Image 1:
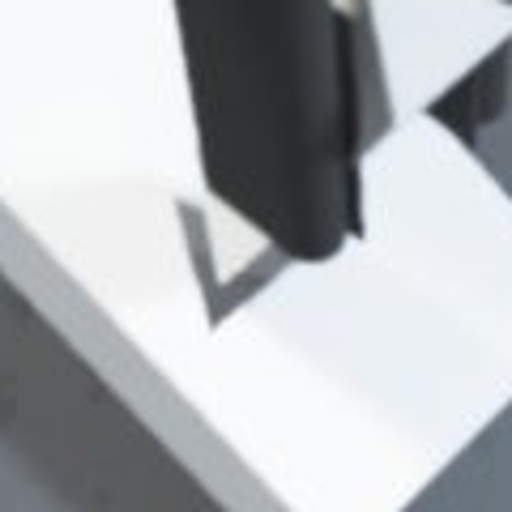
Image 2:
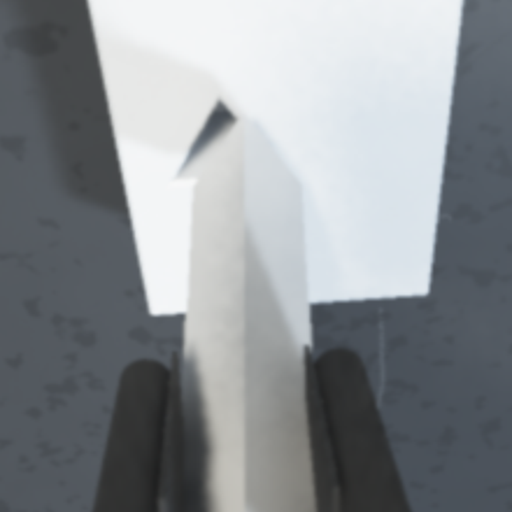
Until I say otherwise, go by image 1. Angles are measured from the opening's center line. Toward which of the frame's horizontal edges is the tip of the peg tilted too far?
Toward the top edge
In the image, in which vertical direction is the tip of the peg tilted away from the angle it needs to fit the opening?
Up
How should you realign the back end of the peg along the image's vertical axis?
Tilt it up
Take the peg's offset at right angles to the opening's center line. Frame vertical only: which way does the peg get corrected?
Toward the bottom
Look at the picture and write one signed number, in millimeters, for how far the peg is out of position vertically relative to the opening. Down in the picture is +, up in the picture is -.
-4.0 mm
